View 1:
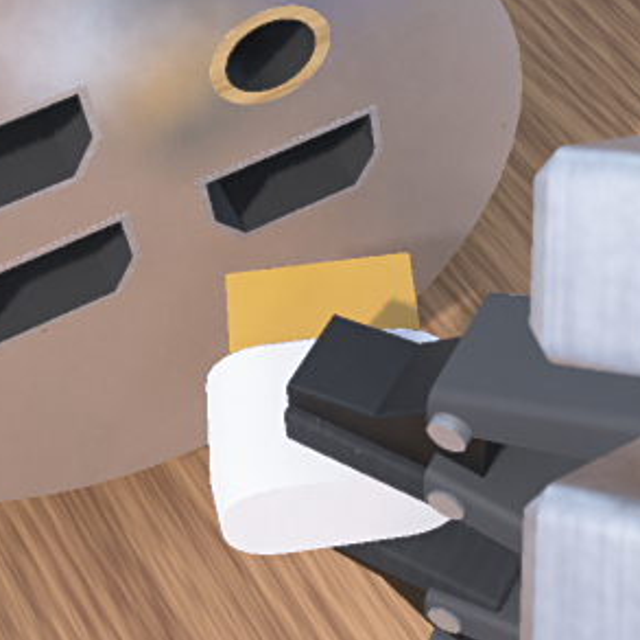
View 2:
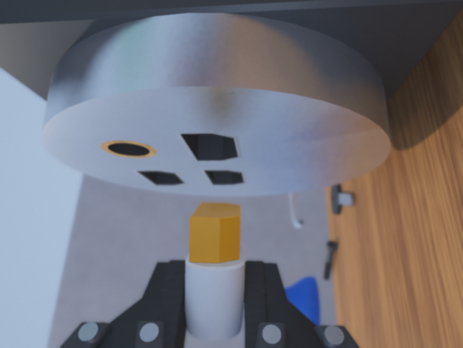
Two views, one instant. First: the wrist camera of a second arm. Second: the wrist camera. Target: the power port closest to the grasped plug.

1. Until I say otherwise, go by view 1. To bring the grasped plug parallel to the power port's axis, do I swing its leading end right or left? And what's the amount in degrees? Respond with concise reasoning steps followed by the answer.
Leading end at [320, 292]
30 mm back along its center line: [341, 494]
If it were straight, that would be at [421, 472]
The difference has a component of 80.3 px left
At about 8.37 px/mm, that's 80.3 / 8.37 = 9.6 mm
Its rear end leans asin(9.6 / 30) = 19° that way, so its leading end points right
So: Left, 19°
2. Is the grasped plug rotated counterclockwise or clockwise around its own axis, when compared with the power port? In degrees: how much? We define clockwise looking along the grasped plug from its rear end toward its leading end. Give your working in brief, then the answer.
Across its leading end, its midline runs from [230, 303] to [409, 281]
Matched to the power port, that would run from [231, 306] to [409, 278]
So it's rolled about 4° clockwise
So: Clockwise, 4°
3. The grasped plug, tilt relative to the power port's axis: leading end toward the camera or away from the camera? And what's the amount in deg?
Away, 6°
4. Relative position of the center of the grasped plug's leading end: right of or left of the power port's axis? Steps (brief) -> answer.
Leading end at [320, 292], power port at [295, 178]
Gap along the axis ≈ 17.9 mm
Pushed straight in, it lands at [267, 198]
Its miss has a component of 33.4 px left
Scale that way ≈ 7.23 px/mm
Offset = 33.4 / 7.23 = 4.6 mm
So: Left
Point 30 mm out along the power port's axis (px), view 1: [388, 340]
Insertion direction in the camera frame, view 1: [-0.49, -0.64, 0.59]
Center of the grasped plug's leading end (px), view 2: [218, 209]
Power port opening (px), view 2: [212, 148]
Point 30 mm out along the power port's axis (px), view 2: [209, 250]
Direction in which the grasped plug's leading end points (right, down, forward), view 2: [0.02, -1.00, -0.08]
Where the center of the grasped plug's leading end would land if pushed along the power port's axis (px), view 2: [219, 153]
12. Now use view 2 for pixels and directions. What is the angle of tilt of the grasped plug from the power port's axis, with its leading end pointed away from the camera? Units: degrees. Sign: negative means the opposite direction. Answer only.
-20
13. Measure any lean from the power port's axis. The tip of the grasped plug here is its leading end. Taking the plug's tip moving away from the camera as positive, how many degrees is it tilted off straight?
-20°
